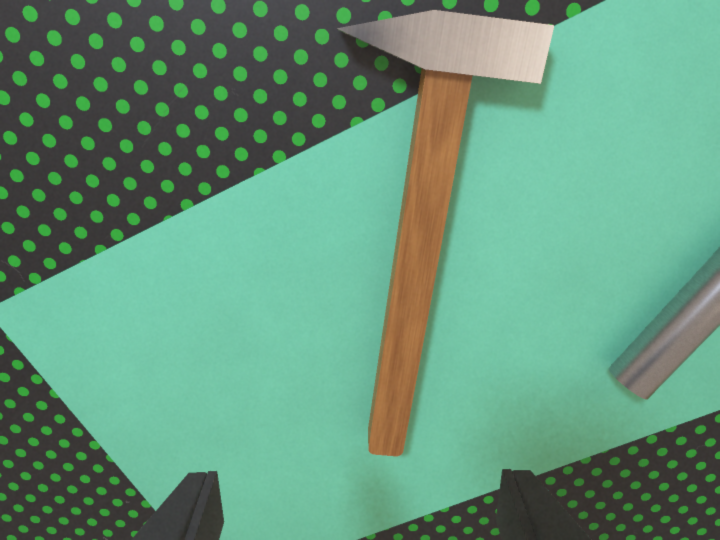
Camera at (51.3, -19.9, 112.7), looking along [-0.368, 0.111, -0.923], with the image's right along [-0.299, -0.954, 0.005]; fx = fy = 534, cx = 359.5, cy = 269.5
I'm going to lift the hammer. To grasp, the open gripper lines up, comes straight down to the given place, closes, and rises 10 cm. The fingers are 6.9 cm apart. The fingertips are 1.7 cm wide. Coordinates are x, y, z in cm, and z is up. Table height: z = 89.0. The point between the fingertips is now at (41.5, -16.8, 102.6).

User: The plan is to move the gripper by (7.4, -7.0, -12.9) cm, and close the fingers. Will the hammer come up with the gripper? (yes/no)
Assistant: yes

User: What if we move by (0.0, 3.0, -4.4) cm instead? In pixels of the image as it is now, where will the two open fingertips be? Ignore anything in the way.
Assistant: (167, 414) and (376, 413)

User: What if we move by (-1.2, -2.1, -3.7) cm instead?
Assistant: (325, 419) and (542, 417)

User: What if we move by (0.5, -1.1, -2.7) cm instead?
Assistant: (269, 401) and (507, 400)
